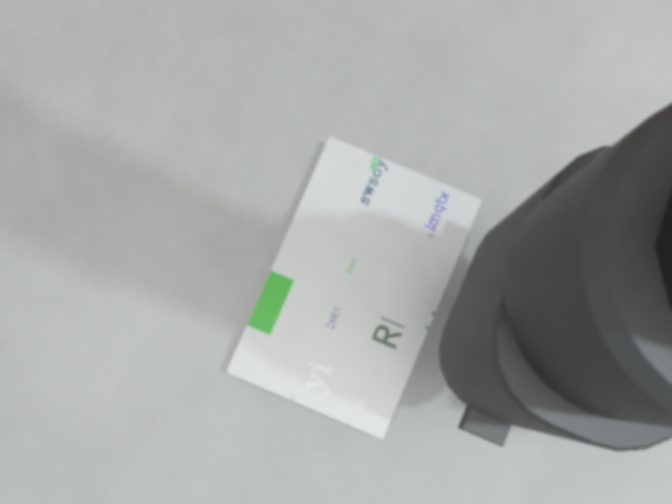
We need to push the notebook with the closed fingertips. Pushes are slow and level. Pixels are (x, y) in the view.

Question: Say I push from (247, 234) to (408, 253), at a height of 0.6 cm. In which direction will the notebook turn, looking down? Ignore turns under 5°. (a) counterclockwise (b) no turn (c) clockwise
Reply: c
